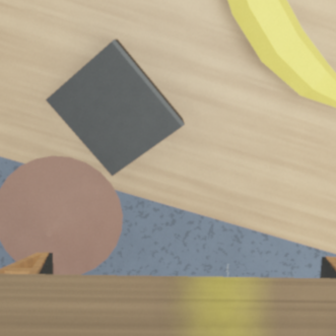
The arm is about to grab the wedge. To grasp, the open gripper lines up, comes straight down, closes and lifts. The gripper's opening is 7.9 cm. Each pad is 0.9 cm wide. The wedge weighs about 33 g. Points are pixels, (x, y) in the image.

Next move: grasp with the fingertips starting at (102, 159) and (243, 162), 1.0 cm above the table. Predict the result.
It slips out as the fingers close.
